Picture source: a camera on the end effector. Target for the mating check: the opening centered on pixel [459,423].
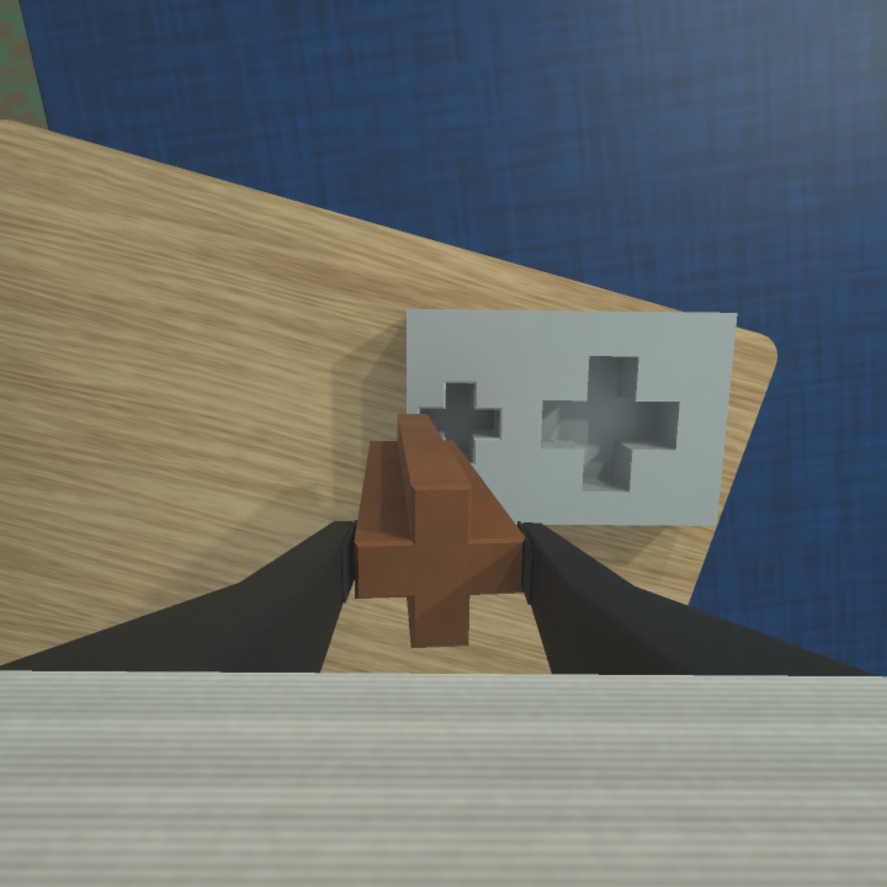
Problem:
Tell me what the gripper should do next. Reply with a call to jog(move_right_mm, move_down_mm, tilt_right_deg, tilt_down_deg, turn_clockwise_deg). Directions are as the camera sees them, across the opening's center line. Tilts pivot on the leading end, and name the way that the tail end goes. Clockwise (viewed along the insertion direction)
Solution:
jog(22.6, -12.7, -5, 0, 0)

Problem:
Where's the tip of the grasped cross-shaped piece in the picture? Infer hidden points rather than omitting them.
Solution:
x=412, y=454

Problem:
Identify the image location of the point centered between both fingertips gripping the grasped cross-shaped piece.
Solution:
x=437, y=544

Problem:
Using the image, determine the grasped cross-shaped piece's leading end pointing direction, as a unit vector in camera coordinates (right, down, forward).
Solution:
[-0.10, -0.17, 0.98]

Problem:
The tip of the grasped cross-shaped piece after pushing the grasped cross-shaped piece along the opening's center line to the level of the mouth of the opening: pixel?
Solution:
x=413, y=449
